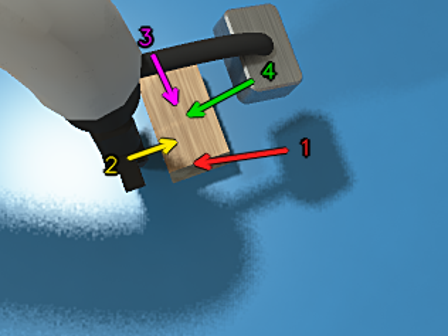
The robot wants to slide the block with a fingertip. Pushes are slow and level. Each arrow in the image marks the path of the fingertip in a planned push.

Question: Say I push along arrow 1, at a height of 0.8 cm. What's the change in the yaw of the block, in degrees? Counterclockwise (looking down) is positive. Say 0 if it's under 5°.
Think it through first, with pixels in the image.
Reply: The push goes from (285, 150) to (196, 163).
In the image, it goes mostly left.
The center of mass is at (183, 121).
The push's line passes below the center of mass.
Pushing left, below the center of mass, turns it clockwise.
Answer: -29
